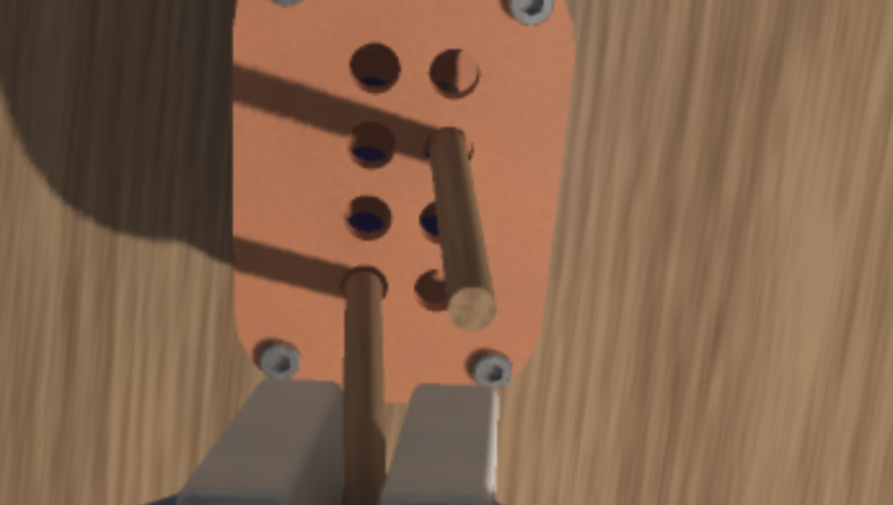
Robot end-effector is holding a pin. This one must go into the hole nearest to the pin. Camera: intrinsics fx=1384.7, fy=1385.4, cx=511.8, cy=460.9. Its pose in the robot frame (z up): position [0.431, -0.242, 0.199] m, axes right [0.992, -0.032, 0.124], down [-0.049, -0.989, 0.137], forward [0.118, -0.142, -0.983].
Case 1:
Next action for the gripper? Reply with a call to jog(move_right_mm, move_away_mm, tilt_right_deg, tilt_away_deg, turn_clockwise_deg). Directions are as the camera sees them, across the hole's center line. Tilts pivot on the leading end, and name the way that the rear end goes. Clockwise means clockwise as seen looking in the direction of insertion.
jog(0.1, -0.1, 0, 0, 0)
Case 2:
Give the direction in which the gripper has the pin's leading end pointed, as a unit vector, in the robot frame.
[0.04, 0.41, -0.91]
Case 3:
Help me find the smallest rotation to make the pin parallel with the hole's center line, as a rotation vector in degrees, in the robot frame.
[0, 0, 0]
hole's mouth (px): [364, 286]
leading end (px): [363, 287]
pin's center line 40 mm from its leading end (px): [363, 471]
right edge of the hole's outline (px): [388, 287]
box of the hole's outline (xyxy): [340, 265, 388, 308]
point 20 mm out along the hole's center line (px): [364, 367]
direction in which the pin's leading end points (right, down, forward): [-0.09, -0.53, 0.84]
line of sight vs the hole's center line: 25°
